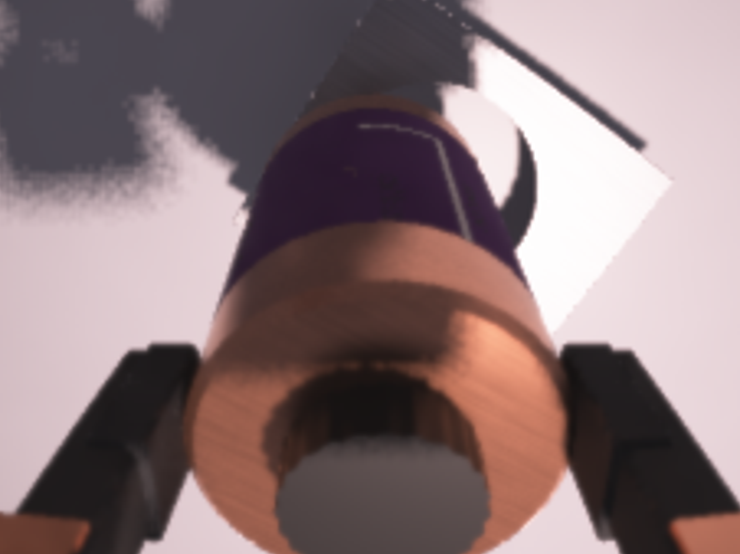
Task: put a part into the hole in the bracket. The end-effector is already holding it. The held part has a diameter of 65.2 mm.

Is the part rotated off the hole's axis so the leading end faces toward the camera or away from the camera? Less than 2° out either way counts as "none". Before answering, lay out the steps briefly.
If it were straight, the part would be seen about 17° from end-on
It's seen about 22° from end-on
Its tail end leans 22 - 17 = 5° away from the camera, so its leading end points toward the camera
Answer: toward
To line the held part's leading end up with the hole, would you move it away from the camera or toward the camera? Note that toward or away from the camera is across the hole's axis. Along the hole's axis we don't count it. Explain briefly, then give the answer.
Leading end at (372, 201), hole at (430, 192)
Gap along the axis ≈ 19.9 mm
Pushed straight in, it lands at (372, 183)
Its miss has a component of 15.0 px toward the camera
Scale that way ≈ 3.04 px/mm
Offset = 15.0 / 3.04 = 4.9 mm
Answer: away
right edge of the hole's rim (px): (539, 181)
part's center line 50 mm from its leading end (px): (375, 284)
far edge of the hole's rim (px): (439, 293)
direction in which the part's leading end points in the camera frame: [-0.02, -0.45, 0.89]
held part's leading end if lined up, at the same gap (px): (435, 211)
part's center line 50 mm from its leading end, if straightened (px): (370, 265)
